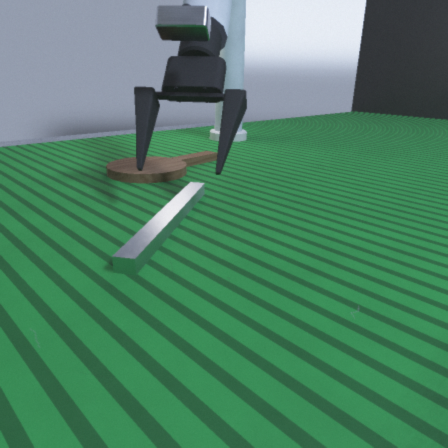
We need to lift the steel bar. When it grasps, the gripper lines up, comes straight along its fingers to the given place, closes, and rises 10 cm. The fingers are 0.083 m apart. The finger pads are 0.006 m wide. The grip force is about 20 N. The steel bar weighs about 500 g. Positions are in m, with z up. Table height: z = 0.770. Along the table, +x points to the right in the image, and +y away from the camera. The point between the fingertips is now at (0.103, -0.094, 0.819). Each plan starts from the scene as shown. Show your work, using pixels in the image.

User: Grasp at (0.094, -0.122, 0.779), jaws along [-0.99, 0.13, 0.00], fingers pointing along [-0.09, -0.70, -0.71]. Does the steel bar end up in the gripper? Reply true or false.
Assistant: Open fingertips: (130, 211) and (206, 216)
Their height above the table: 0.009 m
Way in: clear.
The fingers overlap it by 0.011 m from their tips.
Width at the pads: 0.019 m
Once gripped, the pads press on it head-on.
Weight: about 500 g
Center of mass: (170, 217)
The pads can hold that.
Answer: true

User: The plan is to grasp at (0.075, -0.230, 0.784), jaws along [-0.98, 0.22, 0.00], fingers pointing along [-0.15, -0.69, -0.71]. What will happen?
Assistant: Open fingertips: (79, 248) and (175, 259)
Their height above the table: 0.014 m
Way in: clear.
The fingers overlap it by 0.004 m from their tips.
Width at the pads: 0.018 m
Once gripped, the pads press on it head-on.
Weight: about 500 g
Center of mass: (170, 217)
That's more twist than the pads can resist.
Answer: It swings in the fingers, since they grip too far from its center of mass.

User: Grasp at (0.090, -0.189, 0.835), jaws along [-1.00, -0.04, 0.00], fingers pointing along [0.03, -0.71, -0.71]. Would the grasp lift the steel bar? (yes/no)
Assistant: Open fingertips: (100, 178) and (198, 179)
Their height above the table: 0.065 m
Way in: clear.
Between the pads: nothing. They close 0.068 m to the side of it.
Answer: no
